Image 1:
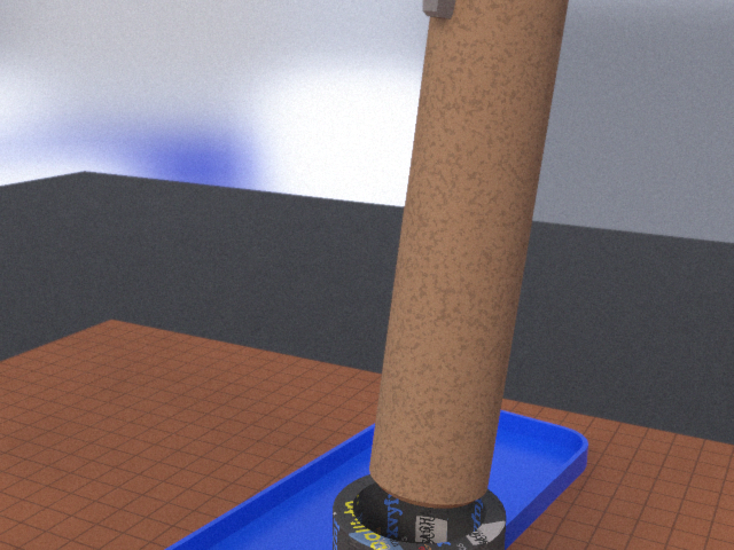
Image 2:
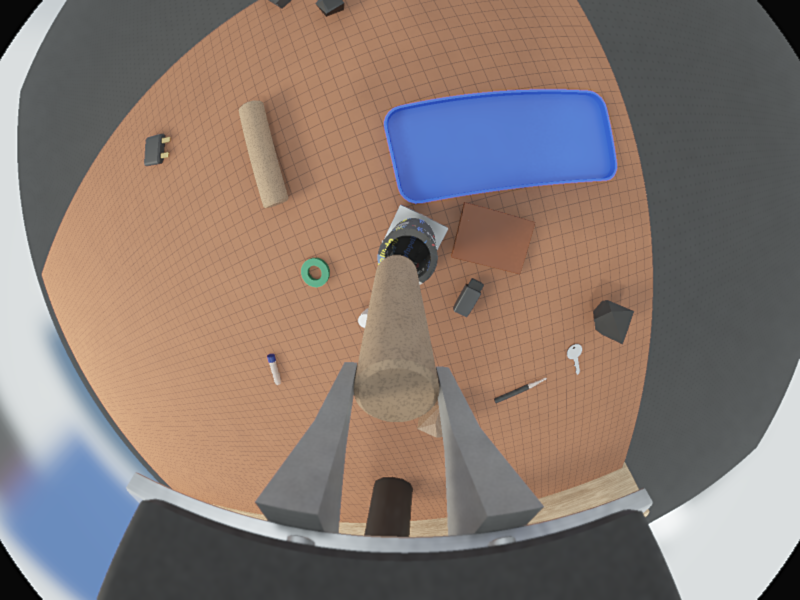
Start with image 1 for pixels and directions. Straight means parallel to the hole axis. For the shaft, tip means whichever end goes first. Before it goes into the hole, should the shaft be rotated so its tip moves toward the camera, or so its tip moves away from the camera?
It should be rotated so its tip moves away from the camera.
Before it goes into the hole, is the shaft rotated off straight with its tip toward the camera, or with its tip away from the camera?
It's rotated with its tip toward the camera.
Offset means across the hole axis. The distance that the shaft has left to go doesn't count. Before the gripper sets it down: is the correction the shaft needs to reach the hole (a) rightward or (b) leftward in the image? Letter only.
b
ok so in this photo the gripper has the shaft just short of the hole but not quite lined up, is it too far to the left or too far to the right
too far to the right
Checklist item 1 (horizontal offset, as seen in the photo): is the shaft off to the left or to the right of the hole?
Right
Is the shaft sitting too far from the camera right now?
No
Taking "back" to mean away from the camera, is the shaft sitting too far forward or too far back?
too far forward
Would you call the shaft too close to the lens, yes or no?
Yes
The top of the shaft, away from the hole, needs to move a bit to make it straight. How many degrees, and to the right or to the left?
6° to the left
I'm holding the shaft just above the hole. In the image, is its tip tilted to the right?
No
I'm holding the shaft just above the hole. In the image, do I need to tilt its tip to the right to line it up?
Yes
